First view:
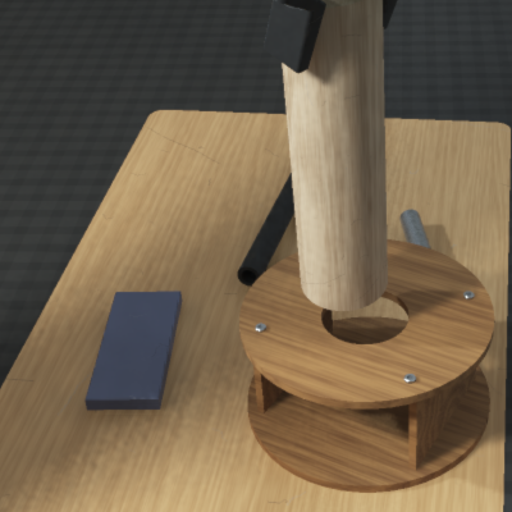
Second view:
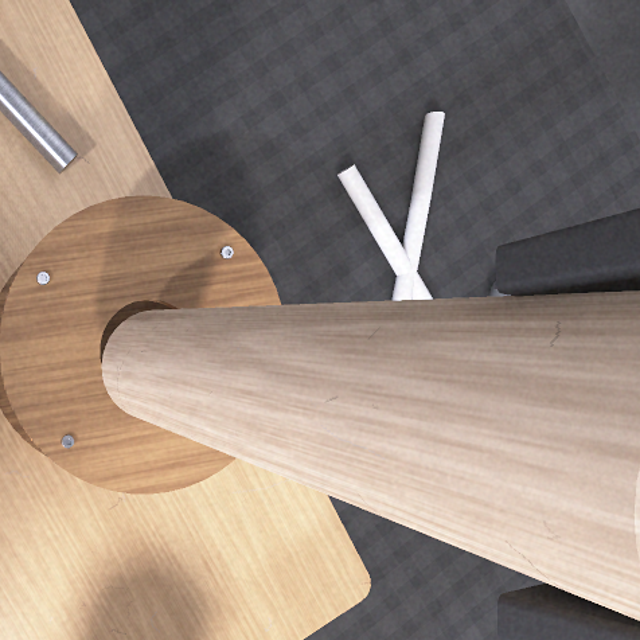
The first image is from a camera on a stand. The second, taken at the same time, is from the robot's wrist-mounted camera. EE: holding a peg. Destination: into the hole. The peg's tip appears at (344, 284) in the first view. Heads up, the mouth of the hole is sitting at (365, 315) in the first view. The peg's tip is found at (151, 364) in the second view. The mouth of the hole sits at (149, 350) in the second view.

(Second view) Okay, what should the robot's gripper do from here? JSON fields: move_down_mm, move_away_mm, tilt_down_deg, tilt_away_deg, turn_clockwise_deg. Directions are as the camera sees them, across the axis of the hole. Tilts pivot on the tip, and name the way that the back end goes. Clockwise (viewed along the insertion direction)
{"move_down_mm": -4.2, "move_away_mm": 5.9, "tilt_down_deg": -5, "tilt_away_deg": -3, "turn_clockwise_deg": 0}
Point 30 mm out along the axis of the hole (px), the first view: (363, 250)
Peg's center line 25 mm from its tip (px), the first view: (341, 232)
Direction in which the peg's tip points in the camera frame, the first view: [0.05, 0.77, 0.63]
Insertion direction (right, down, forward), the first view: [0.04, 0.83, 0.55]
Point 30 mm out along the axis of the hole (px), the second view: (191, 346)
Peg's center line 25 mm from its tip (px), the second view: (193, 372)
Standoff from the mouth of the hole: 15 mm
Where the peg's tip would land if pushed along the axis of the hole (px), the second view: (133, 365)
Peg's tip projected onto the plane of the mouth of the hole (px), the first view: (345, 316)
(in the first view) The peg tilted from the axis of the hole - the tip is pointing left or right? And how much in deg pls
1° right
